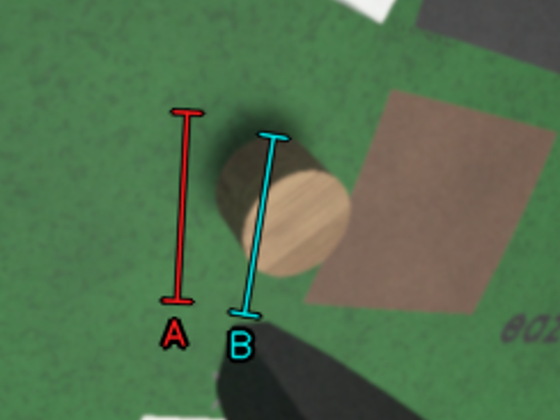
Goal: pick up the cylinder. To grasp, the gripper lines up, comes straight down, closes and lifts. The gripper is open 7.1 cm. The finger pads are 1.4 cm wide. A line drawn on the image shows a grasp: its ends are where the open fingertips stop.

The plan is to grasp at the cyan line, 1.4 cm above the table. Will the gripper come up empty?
No.
